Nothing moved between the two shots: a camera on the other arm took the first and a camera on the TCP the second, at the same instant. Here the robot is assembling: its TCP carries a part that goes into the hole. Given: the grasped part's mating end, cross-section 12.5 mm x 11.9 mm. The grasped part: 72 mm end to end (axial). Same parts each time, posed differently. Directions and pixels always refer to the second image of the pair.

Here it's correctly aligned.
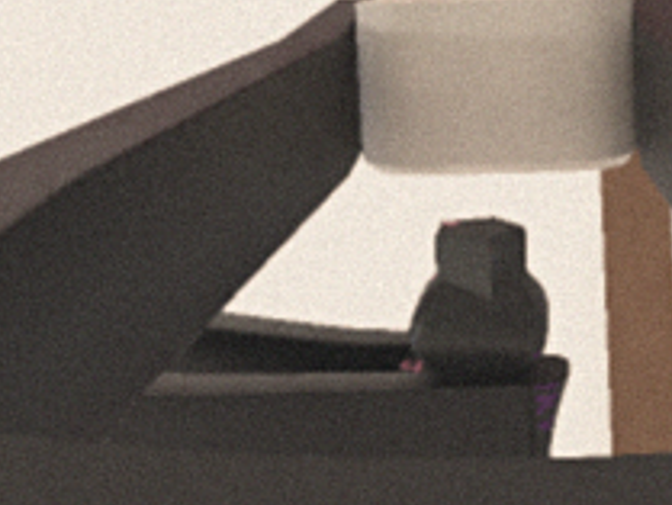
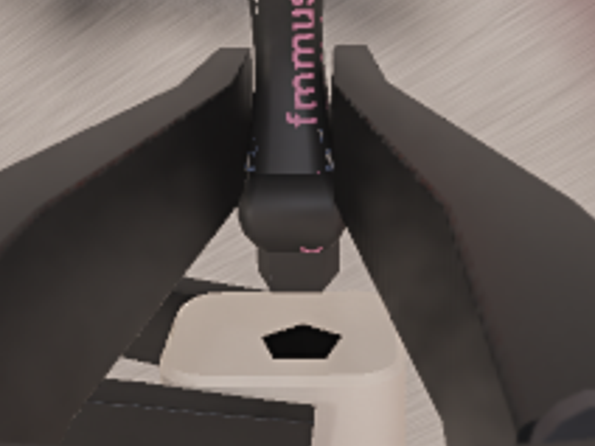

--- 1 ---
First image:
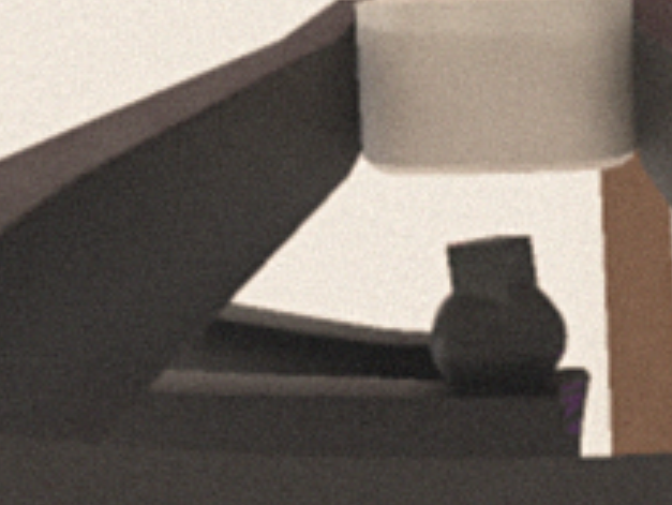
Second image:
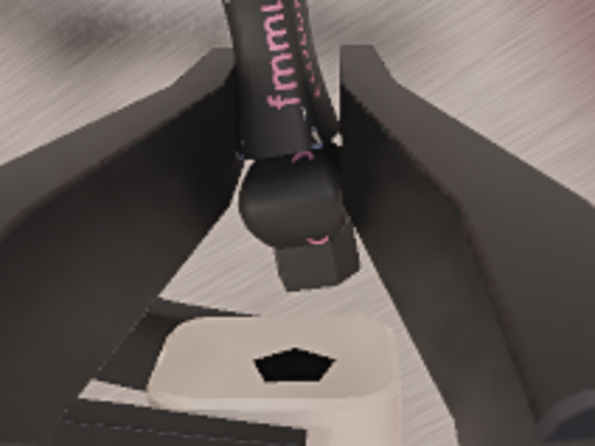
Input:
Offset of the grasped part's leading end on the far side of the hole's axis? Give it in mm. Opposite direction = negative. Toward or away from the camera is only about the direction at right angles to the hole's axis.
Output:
0.3
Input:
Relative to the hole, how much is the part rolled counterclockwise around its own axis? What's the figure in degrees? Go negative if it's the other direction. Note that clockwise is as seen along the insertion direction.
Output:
-6.9
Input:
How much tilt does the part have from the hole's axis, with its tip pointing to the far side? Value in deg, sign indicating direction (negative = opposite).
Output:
-6.7
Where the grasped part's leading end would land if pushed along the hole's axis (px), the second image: (321, 364)
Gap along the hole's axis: 13.8 mm

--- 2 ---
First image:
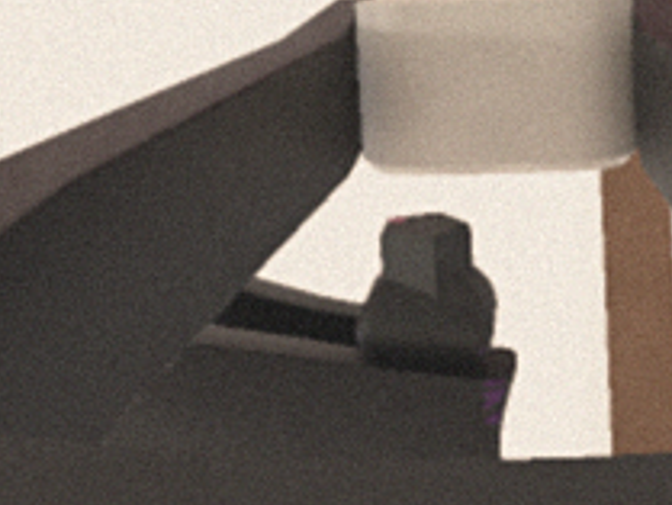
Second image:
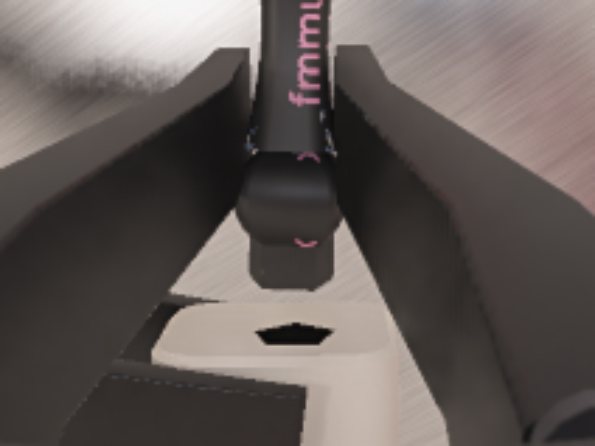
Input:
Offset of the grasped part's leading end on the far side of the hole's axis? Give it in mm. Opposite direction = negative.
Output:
-7.3
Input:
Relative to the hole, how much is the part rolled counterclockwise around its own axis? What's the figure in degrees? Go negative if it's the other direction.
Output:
-0.6
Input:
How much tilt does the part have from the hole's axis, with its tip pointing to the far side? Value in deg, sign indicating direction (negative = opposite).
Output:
-0.3
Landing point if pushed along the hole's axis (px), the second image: (292, 348)
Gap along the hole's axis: 10.4 mm

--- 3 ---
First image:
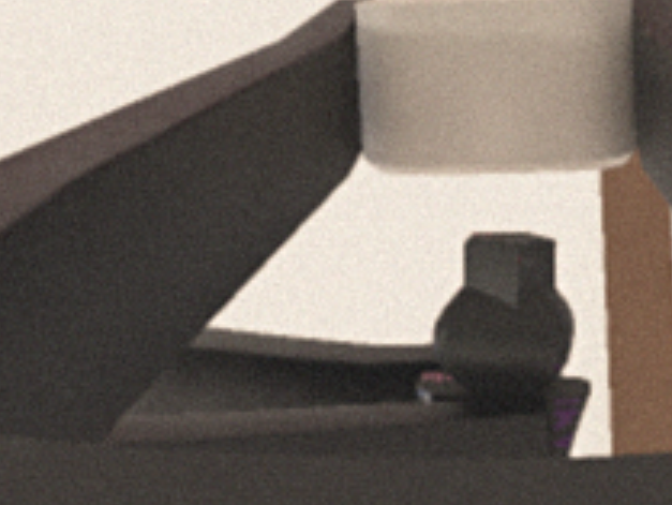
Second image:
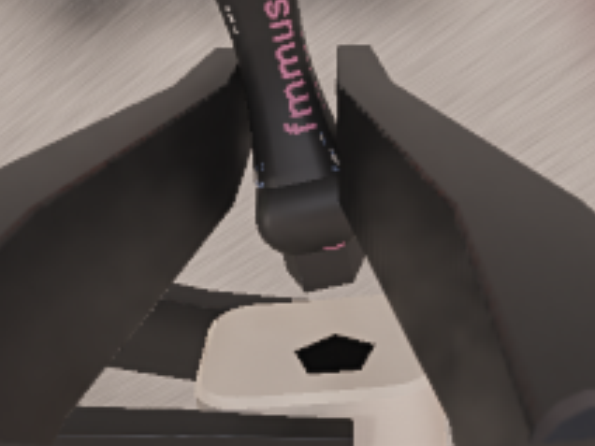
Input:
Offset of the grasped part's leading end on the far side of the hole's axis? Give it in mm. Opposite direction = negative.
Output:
4.0
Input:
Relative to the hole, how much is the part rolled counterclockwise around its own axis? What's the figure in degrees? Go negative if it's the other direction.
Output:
2.8
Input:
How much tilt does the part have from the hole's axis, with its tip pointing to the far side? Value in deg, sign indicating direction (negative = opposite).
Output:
2.9
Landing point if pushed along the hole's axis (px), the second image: (336, 341)
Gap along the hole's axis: 12.4 mm
